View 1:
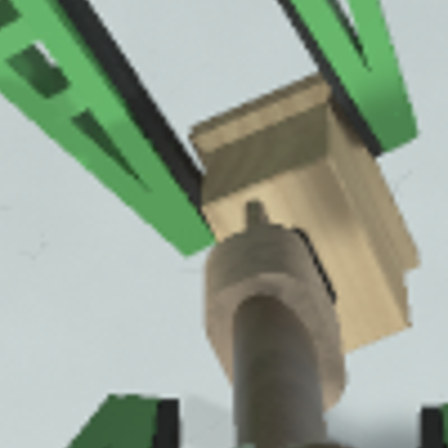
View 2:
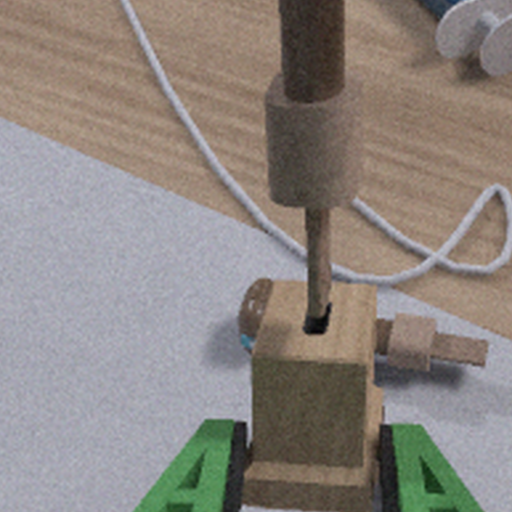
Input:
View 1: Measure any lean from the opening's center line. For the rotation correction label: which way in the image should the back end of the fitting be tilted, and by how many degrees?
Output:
Left, 2°
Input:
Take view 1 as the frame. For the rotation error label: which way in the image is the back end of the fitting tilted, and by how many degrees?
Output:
Right, 2°
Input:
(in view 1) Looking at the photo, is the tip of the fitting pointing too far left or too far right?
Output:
It's pointing too far left.
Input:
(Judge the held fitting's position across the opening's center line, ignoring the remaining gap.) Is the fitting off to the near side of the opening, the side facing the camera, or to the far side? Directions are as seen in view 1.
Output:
near
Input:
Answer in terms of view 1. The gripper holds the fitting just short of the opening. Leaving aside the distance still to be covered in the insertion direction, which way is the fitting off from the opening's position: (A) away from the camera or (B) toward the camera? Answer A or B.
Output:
B
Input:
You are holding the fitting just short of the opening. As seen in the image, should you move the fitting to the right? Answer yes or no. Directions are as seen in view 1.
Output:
Yes
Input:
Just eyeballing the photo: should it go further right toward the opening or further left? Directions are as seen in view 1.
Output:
It should go further right.
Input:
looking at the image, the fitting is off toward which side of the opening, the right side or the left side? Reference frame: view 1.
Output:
the left side
